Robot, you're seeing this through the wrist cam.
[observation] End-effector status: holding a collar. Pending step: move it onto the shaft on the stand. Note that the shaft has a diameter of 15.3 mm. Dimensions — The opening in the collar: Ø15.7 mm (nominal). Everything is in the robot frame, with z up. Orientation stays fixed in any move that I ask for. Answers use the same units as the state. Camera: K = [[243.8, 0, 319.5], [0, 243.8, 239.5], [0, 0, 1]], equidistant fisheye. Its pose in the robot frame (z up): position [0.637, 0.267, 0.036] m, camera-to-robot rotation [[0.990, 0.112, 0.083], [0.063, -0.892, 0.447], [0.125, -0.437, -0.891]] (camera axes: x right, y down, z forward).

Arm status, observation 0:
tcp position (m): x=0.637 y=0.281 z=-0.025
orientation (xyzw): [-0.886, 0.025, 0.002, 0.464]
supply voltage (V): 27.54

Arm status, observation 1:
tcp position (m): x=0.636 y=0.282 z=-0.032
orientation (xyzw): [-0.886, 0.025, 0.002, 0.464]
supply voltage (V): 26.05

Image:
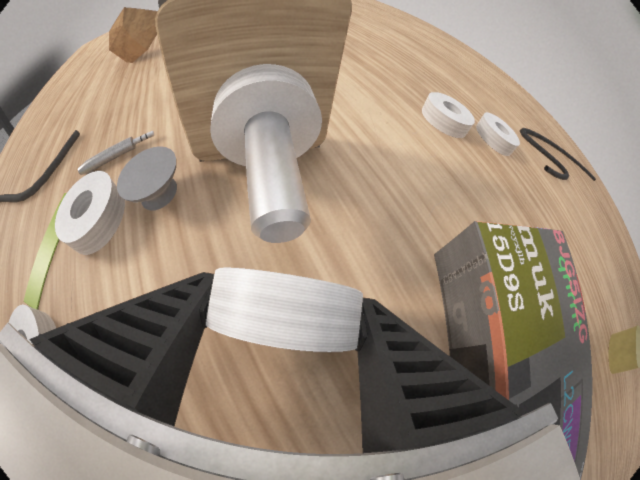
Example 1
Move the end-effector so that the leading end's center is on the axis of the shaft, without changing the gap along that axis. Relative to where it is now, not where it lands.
x=0.000 y=0.000 z=0.008

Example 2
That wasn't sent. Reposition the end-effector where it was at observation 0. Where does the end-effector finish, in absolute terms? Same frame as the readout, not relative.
x=0.637 y=0.281 z=-0.025
